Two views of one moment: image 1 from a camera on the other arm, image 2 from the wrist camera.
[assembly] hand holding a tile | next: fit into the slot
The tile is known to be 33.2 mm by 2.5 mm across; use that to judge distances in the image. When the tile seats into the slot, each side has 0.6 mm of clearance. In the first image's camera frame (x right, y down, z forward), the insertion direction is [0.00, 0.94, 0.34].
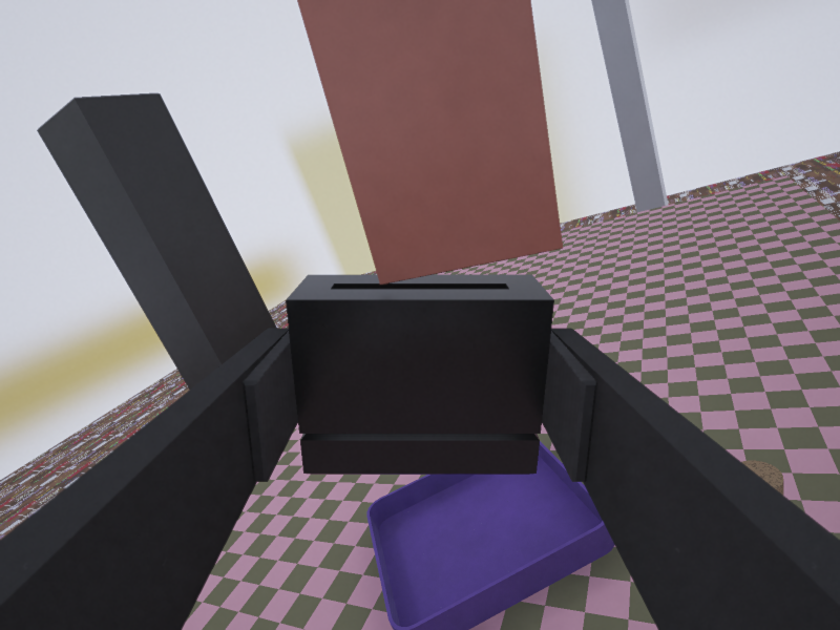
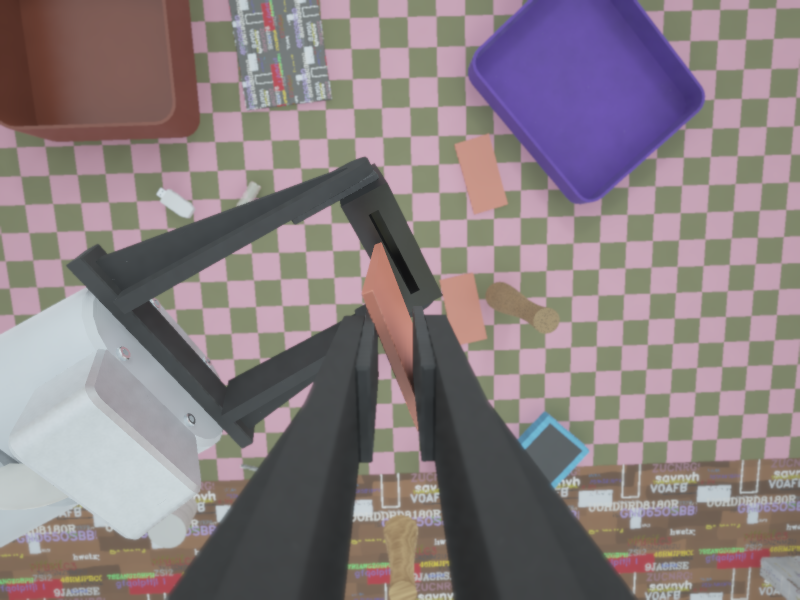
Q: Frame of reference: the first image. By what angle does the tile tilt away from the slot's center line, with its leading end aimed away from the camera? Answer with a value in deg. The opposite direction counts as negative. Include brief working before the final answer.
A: If it were straight, the tile would be seen about 76° from end-on
It's seen about 73° from end-on
Its rear end leans 76 - 73 = 3° nearer to the camera, so its leading end points further from the camera
Final answer: 3
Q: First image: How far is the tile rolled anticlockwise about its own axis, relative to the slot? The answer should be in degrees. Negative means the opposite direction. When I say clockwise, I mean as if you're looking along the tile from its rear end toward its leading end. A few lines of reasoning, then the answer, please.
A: Across its leading end, its midline runs from [381, 283] to [562, 246]
Matched to the slot, that would run from [380, 286] to [559, 244]
So it's rolled about 6° clockwise
Final answer: -6
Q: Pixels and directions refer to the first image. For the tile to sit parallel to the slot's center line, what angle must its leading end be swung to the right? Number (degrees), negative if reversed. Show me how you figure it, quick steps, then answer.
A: Leading end at [468, 265]
30 mm back along its center line: [430, 86]
If it were straight, that would be at [475, 81]
The difference has a component of 44.6 px to the left
At about 6.33 px/mm, that's 44.6 / 6.33 = 7.0 mm
Its rear end leans asin(7.0 / 30) = 13° that way, so its leading end points to the right
Final answer: -13
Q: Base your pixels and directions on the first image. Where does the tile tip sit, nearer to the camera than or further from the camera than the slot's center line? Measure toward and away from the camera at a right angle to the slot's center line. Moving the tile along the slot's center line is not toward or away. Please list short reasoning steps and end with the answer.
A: The first image: leading end at [468, 265], slot at [420, 286]
The second image: leading end at [394, 287], slot at [395, 254]
Let g be the gap along the axis, d the offset away from the first image's camera, and s the offset to the right in the first image
s ≈ 9.0 mm
In the first image it looks 3.7 mm out along the axis: 0.96 g + 0.28 d - 0.01 s = 3.7
In the second image it looks -4.8 mm across the axis (right is positive): 1.0 d + 0.02 s = -4.8
Solving: g = 5.4 mm, d = -5.0 mm
Final answer: Nearer
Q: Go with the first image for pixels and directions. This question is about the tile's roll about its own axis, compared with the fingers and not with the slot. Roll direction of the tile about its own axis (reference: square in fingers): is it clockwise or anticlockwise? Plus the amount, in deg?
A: Anticlockwise, 20°
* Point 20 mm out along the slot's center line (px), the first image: [420, 180]
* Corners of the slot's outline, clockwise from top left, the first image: [333, 283], [506, 283], [509, 289], [330, 289]
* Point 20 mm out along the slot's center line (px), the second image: [405, 276]
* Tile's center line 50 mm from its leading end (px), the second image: [395, 335]
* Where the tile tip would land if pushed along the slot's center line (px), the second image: [392, 280]
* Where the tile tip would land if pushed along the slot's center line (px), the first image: [467, 294]
